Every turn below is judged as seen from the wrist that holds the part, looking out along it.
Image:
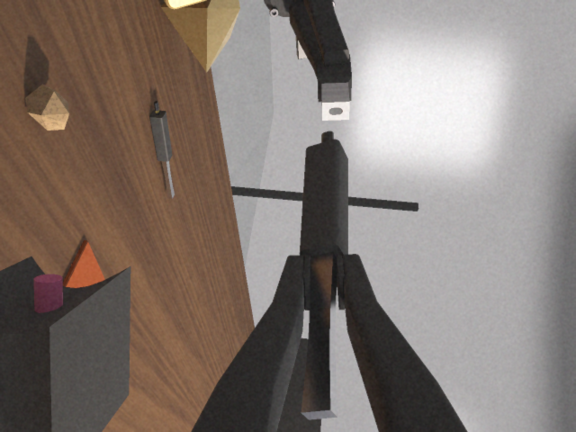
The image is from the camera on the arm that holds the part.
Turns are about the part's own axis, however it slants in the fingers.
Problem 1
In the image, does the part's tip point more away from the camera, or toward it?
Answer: Away
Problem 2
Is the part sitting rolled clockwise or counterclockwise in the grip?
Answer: Counterclockwise
